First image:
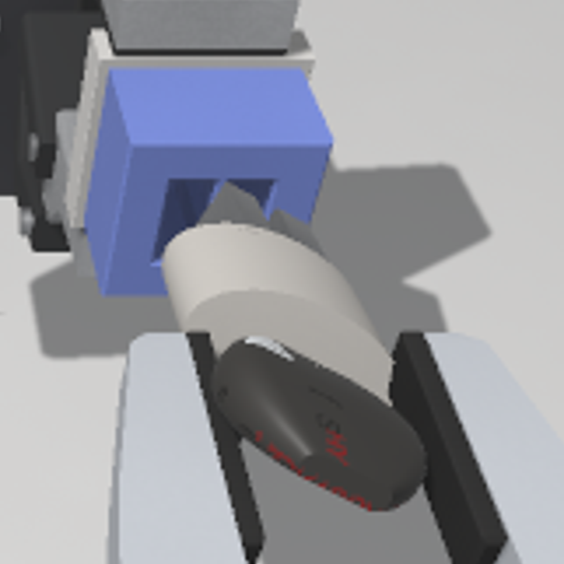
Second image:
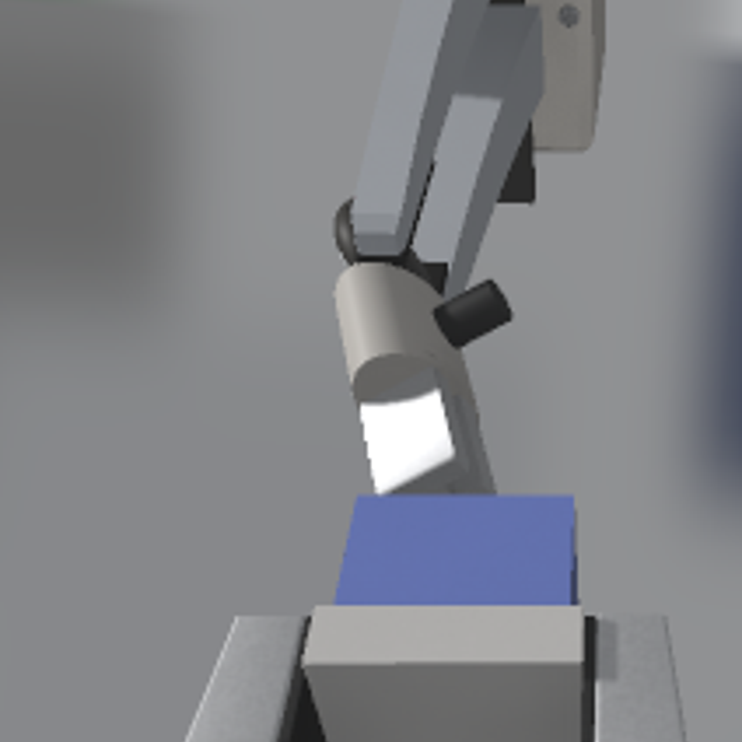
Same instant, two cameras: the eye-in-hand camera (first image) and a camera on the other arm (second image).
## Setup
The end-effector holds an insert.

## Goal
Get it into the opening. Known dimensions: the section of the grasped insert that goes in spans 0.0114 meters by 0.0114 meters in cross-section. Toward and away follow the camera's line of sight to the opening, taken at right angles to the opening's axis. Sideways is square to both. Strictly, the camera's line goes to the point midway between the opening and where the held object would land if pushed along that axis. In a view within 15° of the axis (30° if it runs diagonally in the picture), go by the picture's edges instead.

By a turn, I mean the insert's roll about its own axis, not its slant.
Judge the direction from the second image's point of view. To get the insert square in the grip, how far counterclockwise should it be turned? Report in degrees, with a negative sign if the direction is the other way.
-26

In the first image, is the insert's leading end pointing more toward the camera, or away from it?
away

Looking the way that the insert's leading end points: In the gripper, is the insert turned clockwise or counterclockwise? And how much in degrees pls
26 degrees clockwise

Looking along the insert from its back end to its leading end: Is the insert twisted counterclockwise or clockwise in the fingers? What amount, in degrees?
26 degrees clockwise

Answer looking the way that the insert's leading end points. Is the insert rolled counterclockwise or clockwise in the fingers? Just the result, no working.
clockwise
